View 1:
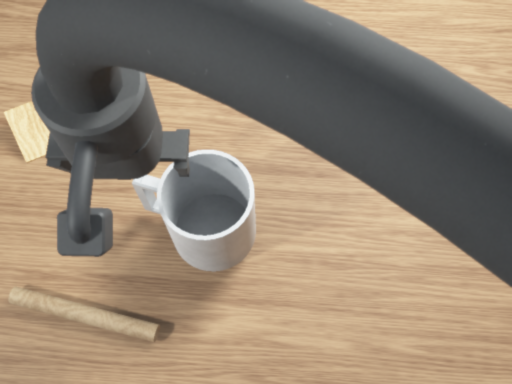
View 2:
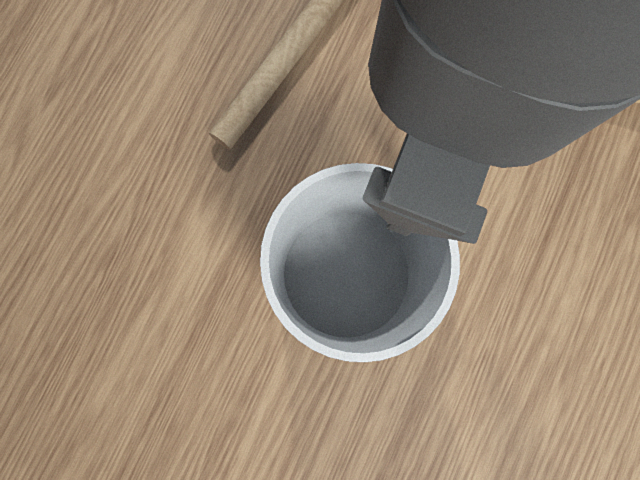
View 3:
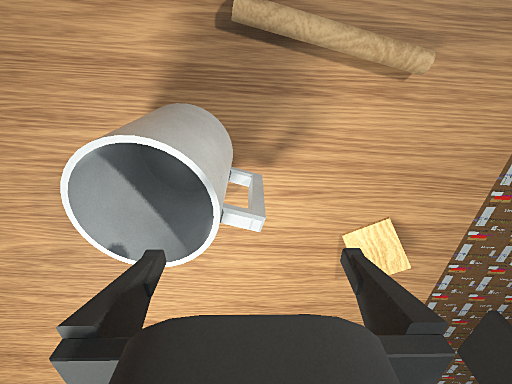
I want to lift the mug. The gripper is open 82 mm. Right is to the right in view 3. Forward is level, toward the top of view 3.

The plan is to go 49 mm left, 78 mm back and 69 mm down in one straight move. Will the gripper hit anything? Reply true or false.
true
